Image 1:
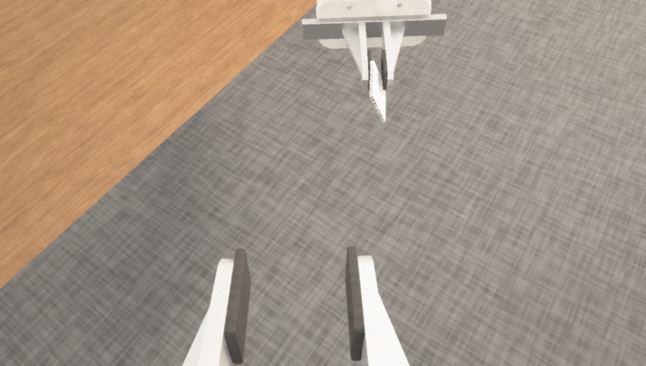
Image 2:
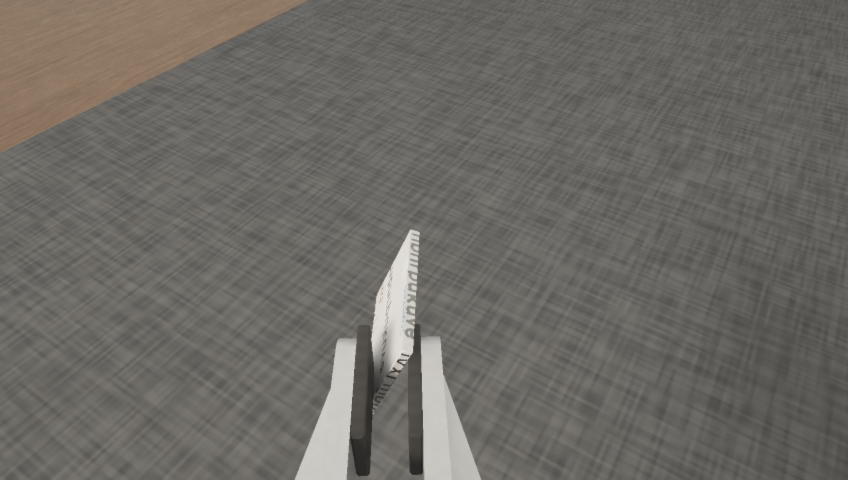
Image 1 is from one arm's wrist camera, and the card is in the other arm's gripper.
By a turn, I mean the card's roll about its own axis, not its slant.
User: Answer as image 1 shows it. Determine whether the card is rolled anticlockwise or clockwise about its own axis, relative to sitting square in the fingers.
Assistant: anticlockwise
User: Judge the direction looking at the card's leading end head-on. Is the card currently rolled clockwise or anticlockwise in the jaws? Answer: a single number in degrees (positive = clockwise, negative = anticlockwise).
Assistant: -21
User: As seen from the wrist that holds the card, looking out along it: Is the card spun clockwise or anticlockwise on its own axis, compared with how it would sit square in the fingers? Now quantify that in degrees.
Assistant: clockwise, 21 degrees
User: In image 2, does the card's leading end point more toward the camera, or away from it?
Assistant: away
